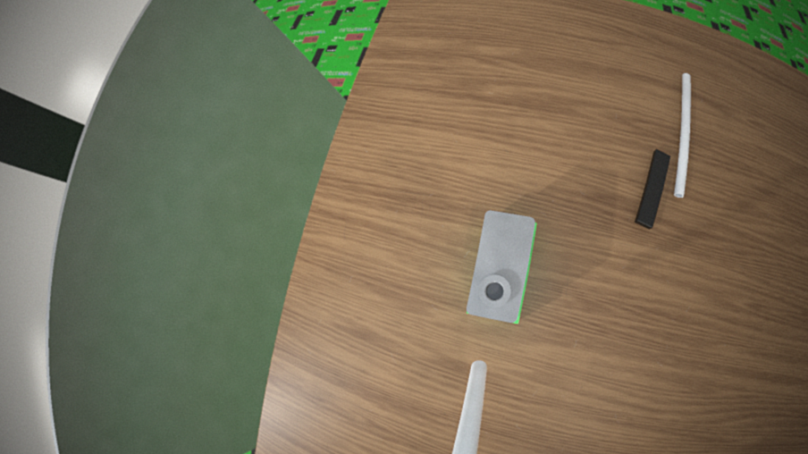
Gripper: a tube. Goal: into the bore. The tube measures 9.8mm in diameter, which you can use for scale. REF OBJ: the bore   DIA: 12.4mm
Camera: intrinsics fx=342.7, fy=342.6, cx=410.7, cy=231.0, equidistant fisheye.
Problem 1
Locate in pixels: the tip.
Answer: [479, 367]
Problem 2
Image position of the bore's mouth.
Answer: [494, 291]
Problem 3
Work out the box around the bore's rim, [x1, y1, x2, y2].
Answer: [485, 282, 503, 300]
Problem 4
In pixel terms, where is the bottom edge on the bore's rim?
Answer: [494, 300]
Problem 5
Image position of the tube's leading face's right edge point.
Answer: [486, 367]
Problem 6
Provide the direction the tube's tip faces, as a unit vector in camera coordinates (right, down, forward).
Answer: [0.24, -0.05, 0.97]
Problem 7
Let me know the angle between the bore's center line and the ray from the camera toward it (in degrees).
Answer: 3
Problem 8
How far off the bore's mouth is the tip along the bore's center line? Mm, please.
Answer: Can't tell exactly when looking along the axis: roughly 9 to 33 mm. A look from the side would help.
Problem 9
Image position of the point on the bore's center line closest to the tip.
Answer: [493, 291]
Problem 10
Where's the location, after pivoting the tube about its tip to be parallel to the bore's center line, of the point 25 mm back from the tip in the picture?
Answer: [474, 377]
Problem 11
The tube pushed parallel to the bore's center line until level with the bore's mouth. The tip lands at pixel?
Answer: [482, 360]
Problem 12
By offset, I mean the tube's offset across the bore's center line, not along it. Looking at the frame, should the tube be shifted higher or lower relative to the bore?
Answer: Higher
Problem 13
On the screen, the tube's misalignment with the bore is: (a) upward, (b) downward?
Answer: (b) downward
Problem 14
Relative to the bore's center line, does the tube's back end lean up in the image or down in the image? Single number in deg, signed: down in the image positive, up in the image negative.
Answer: 13
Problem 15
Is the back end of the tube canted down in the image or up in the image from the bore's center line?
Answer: down
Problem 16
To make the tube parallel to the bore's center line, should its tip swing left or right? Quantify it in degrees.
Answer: 2° right
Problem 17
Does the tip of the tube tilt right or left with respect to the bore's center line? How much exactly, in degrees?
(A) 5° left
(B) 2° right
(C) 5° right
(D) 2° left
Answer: D
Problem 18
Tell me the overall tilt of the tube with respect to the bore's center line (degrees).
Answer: 13
